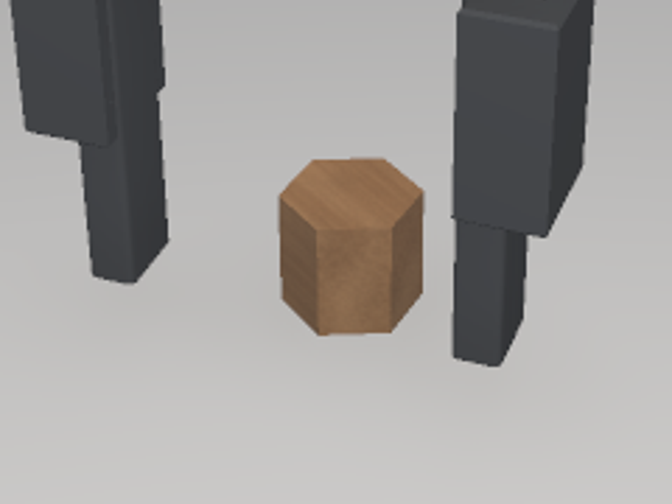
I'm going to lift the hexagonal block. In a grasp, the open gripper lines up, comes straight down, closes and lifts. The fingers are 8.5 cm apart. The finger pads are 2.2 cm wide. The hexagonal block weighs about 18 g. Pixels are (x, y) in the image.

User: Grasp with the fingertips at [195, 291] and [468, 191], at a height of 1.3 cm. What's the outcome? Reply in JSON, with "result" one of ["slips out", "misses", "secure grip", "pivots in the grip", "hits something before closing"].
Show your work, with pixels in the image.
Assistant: Way in: clear.
The fingers overlap it by 2.0 cm from their tips.
Width at the pads: 3.1 cm
Once gripped, the pads press on it head-on.
Weight: about 18 g
Center of mass: [351, 245], 0.9 cm horizontally from the middle of where it's gripped
The pads can hold that.
Answer: {"result": "secure grip"}
